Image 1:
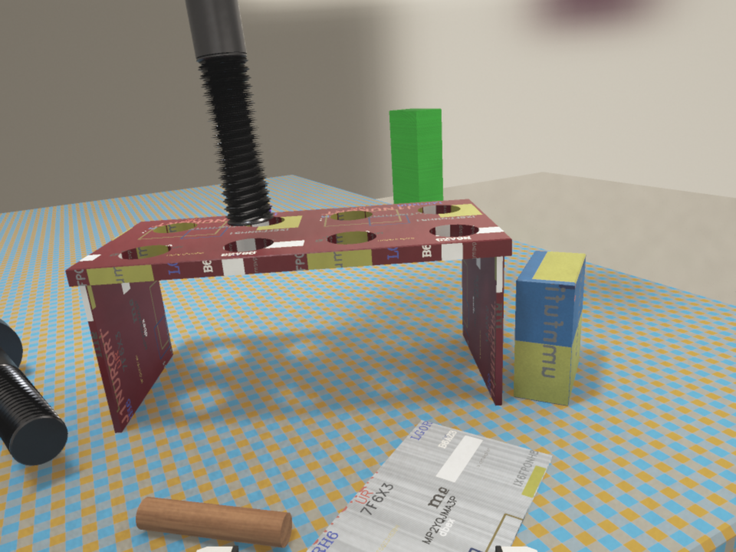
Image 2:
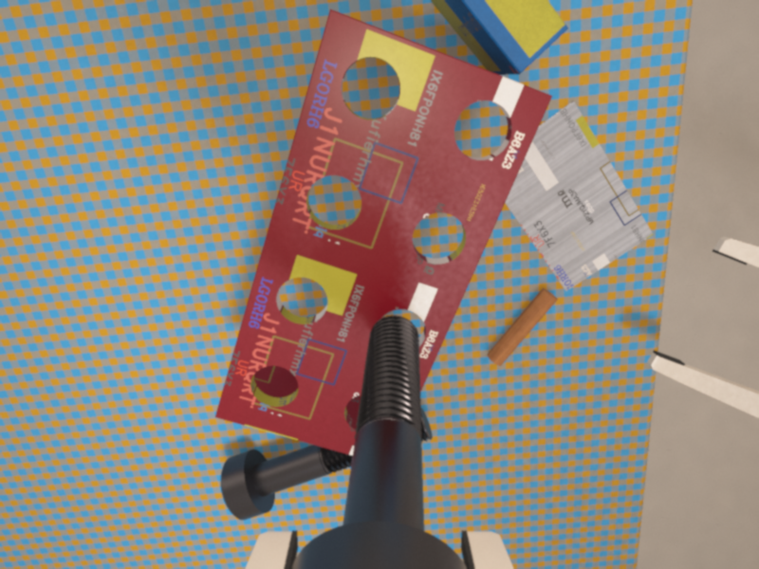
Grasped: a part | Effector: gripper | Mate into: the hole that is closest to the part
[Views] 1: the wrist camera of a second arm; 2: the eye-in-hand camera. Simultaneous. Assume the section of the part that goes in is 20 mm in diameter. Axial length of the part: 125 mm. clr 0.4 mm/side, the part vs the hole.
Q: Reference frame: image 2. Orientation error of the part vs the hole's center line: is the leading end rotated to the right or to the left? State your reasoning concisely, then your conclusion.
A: Leading end at (394, 336)
50 mm back along its center line: (389, 414)
If it were straight, that would be at (399, 409)
The difference has a component of 10.1 px to the left
At about 3.21 px/mm, that's 10.1 / 3.21 = 3.1 mm
Its tail end leans asin(3.1 / 50) = 4° that way, so its leading end points to the right
Answer: Right
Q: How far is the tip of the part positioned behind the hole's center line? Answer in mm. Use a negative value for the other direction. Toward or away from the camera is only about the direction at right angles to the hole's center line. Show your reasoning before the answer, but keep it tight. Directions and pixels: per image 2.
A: Image 2: leading end at (394, 336), hole at (401, 332)
Image 1: leading end at (250, 221), hole at (248, 244)
Let g be the gap along the axis, d the offset away from image 2's camera, and s the offset to the right in image 2
s ≈ -2.9 mm
In image 2 it looks 1.3 mm out along the axis: 0.45 g + 0.89 d + 0.01 s = 1.3
In image 1 it looks 9.5 mm out along the axis: 0.97 g - 0.06 d - 0.24 s = 9.5
Solving: g = 8.9 mm, d = -3.0 mm
Answer: -3.0
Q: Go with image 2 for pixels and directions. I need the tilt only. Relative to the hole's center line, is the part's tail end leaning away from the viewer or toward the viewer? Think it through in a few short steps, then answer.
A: If it were straight, the part would be seen about 27° from end-on
It's seen about 29° from end-on
Its tail end leans 29 - 27 = 2° away from the viewer, so its leading end points toward the viewer
Answer: Away
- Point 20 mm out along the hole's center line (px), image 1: (242, 197)
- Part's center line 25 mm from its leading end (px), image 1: (240, 160)
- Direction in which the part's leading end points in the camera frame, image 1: [0.12, 0.95, 0.28]
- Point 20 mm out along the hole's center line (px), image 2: (403, 355)
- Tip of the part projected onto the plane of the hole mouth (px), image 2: (393, 326)
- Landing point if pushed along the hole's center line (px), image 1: (253, 242)
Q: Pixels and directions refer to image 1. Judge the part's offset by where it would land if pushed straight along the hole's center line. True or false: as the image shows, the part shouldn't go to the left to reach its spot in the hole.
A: False
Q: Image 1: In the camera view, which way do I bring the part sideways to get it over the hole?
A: To the left
